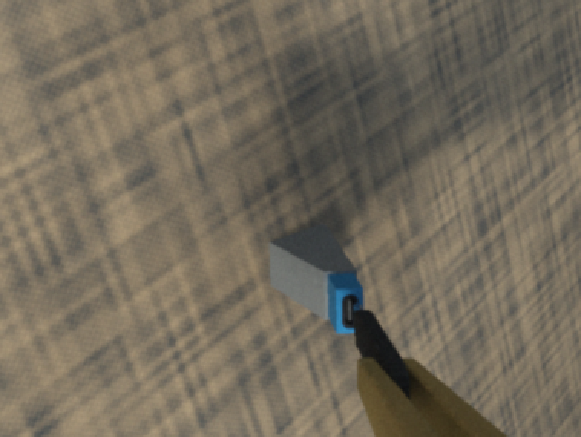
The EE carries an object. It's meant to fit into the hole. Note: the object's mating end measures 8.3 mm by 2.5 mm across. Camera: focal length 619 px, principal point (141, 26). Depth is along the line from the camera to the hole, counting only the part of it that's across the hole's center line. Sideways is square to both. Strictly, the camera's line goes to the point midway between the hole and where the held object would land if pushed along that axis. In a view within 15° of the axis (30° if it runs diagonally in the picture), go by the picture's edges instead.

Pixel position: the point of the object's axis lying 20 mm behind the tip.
(376, 350)
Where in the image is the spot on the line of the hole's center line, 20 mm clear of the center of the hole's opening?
(374, 353)
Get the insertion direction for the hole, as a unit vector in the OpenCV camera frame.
[0.01, -0.10, 0.99]
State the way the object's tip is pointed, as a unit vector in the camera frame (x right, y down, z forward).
[0.08, 0.02, 1.00]
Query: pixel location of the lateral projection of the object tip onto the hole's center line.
(353, 317)
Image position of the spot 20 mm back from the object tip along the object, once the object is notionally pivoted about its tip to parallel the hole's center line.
(382, 359)
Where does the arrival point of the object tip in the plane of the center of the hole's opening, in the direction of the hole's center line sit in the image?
(353, 310)
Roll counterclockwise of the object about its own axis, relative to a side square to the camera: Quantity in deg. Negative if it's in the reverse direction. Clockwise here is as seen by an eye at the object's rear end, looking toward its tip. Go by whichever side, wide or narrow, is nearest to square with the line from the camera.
-30
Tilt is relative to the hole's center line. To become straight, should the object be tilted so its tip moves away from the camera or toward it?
It should be tilted so its tip moves toward the camera.
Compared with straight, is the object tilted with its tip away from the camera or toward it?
It's tilted with its tip away from the camera.
